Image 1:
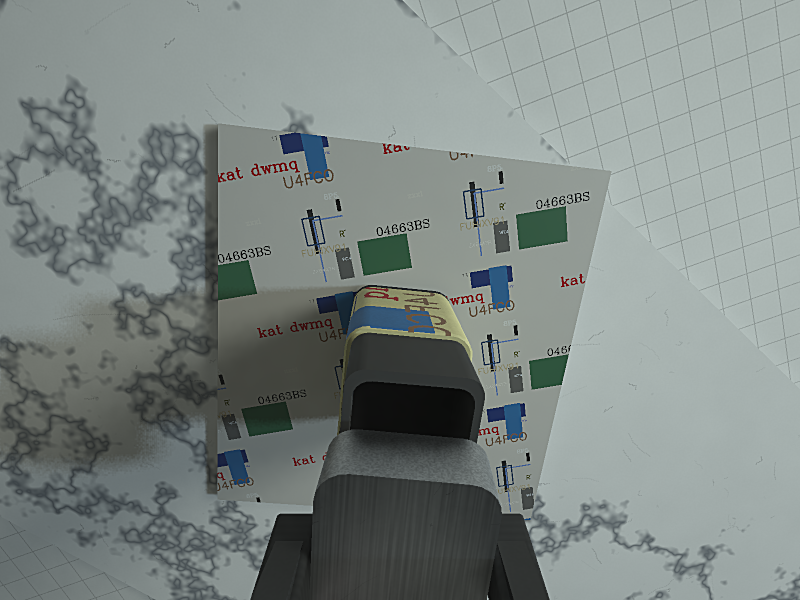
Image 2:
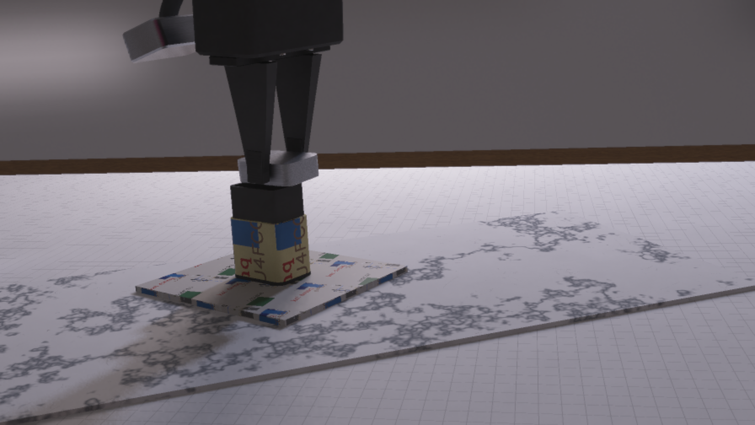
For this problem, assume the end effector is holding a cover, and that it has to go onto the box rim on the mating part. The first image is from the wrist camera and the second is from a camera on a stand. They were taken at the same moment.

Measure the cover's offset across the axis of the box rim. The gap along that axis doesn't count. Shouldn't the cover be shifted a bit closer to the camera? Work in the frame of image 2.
No
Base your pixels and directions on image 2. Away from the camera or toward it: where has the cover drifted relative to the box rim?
Toward it
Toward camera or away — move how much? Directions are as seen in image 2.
10.1 mm away from the camera.
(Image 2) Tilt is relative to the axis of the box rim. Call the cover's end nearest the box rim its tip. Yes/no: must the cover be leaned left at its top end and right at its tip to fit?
no
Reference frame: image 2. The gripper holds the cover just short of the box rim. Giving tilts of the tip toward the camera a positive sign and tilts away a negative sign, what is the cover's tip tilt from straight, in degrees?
-3°
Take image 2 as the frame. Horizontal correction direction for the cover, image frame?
left
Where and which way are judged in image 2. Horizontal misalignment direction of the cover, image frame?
right
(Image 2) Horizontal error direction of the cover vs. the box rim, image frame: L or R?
R
